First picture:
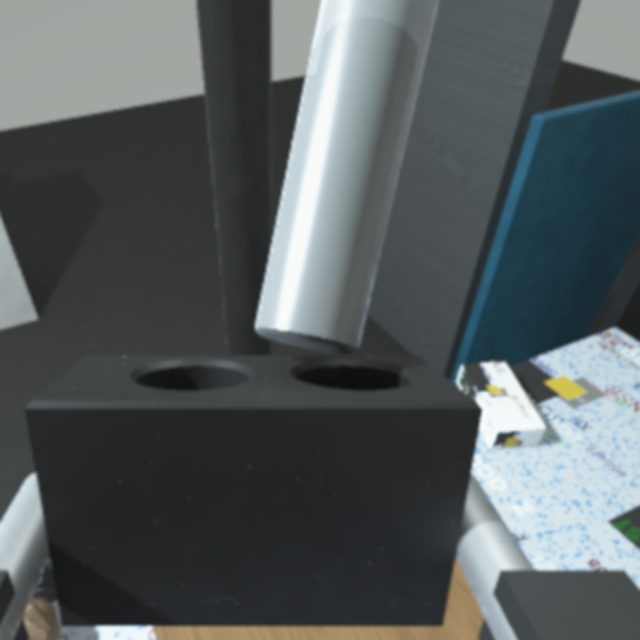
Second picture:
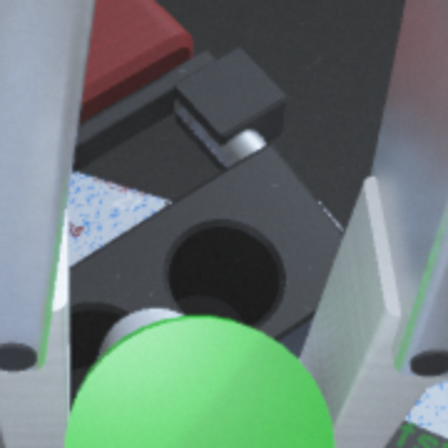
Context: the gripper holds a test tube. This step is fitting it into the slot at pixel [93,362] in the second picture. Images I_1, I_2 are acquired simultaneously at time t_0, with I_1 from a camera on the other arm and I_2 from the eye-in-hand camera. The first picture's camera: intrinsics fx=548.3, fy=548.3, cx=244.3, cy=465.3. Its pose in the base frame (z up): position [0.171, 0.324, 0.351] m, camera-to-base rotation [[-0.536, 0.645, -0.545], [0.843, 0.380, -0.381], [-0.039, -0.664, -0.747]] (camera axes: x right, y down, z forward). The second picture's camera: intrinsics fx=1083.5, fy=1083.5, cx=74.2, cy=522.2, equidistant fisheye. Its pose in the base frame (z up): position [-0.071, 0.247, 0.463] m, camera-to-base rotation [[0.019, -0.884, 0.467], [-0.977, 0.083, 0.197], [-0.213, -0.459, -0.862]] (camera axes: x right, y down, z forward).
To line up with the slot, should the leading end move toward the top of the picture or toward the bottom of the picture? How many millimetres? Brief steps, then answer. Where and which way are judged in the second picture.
Leading end at (155, 366), slot at (93, 362)
Gap along the axis ≈ 4.9 mm
Pushed straight in, it lands at (154, 371)
Its miss has a component of 8.9 px toward the bottom of the picture
Scale that way ≈ 4.26 px/mm
Offset = 8.9 / 4.26 = 2.1 mm
So: 2.1 mm up

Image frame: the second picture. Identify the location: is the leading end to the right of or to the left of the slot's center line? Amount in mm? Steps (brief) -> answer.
Leading end at (155, 366), slot at (93, 362)
Gap along the axis ≈ 4.9 mm
Pushed straight in, it lands at (154, 371)
Its miss has a component of 61.1 px right
Scale that way ≈ 4.42 px/mm
Offset = 61.1 / 4.42 = 13.8 mm
So: 13.8 mm right

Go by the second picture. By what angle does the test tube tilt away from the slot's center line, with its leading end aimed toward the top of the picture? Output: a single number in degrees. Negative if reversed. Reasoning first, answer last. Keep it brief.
Leading end at (155, 366)
50 mm back along its center line: (167, 389)
If it were straight, that would be at (171, 295)
The difference has a component of 89.9 px toward the bottom of the picture
At about 5.42 px/mm, that's 89.9 / 5.42 = 16.6 mm
Its tail end leans asin(16.6 / 50) = 19° that way, so its leading end points toward the top of the picture
So: 19
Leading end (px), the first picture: (305, 343)
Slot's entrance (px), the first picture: (352, 373)
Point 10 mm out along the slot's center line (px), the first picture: (356, 329)
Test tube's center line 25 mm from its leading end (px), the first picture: (328, 238)
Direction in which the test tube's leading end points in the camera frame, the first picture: [-0.20, 0.97, 0.14]
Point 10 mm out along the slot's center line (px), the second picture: (93, 350)
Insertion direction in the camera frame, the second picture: [0.01, 0.11, 0.99]
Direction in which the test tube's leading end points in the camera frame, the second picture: [0.03, -0.23, 0.97]
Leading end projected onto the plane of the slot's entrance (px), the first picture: (304, 363)

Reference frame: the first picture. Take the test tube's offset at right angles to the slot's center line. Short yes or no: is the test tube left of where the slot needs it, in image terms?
Yes

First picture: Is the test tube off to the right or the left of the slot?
It's off to the left.
